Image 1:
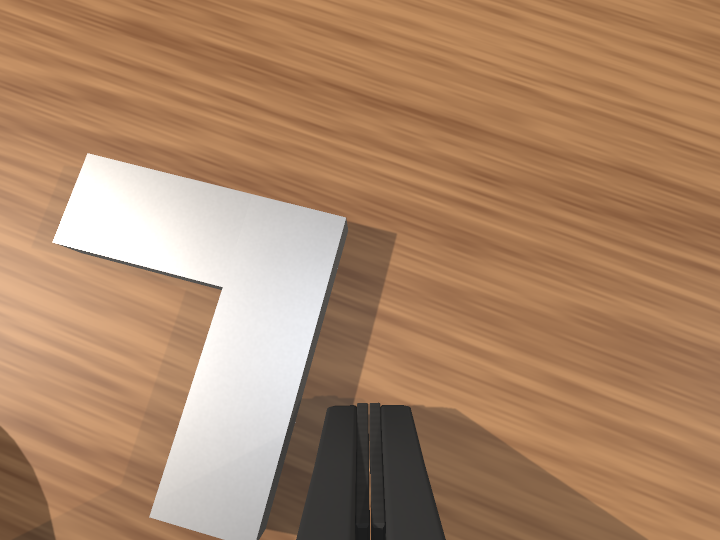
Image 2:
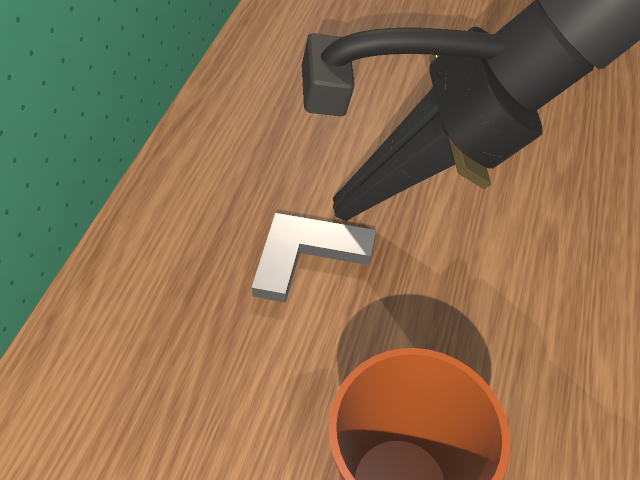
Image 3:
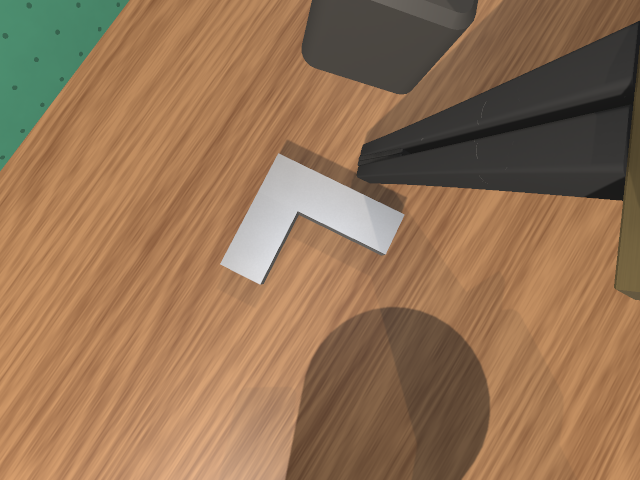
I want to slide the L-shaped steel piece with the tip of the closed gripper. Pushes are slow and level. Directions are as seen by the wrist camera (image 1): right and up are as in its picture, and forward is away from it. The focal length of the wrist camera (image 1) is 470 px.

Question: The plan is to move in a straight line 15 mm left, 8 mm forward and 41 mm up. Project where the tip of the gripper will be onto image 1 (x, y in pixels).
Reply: (305, 237)

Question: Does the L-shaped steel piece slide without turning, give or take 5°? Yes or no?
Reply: No
